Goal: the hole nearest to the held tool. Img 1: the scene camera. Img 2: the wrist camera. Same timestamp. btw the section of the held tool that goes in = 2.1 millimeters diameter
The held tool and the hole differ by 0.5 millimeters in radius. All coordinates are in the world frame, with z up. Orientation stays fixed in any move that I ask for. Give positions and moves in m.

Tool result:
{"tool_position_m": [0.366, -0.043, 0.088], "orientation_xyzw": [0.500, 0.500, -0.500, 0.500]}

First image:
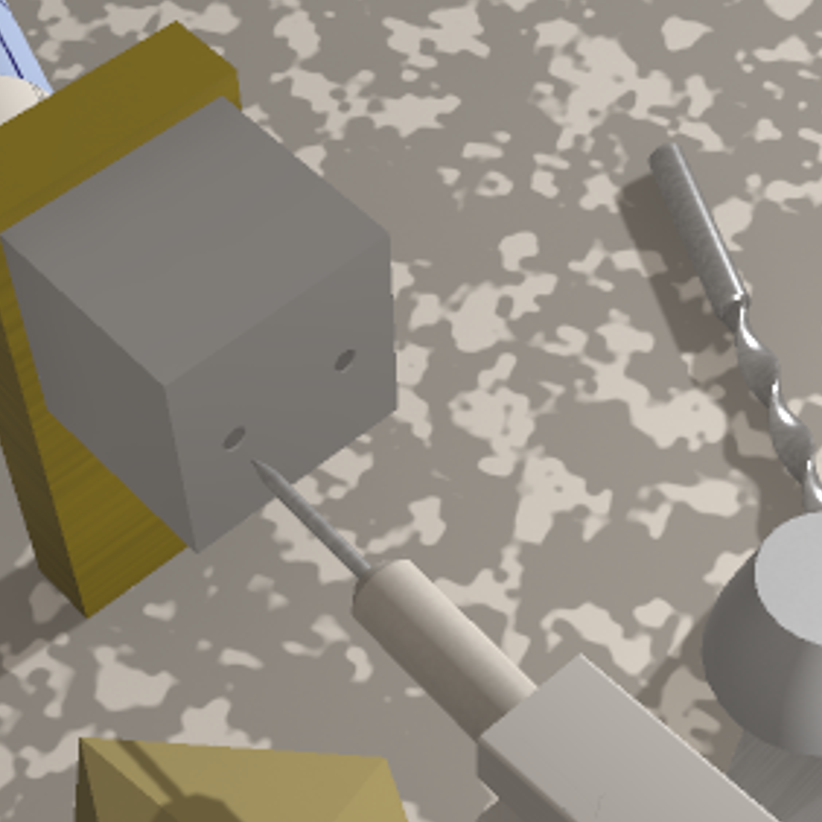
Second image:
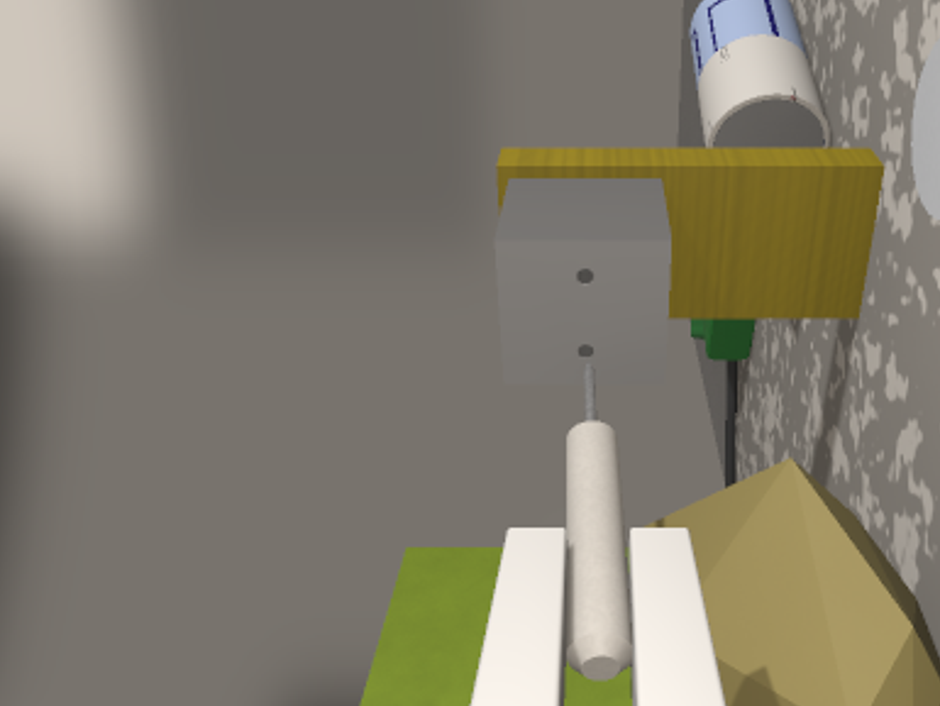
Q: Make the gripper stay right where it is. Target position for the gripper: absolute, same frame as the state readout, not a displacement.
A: [0.366, -0.043, 0.088]
